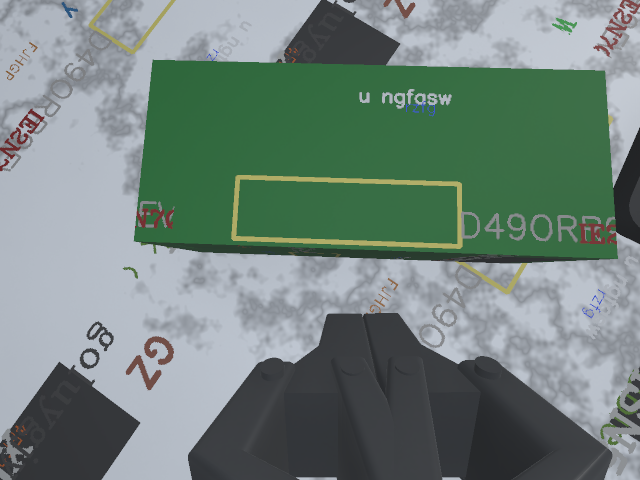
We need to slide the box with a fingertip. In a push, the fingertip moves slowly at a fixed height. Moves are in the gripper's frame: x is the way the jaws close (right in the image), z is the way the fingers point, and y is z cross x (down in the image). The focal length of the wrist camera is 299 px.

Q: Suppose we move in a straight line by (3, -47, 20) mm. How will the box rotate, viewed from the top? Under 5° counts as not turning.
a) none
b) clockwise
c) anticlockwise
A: a
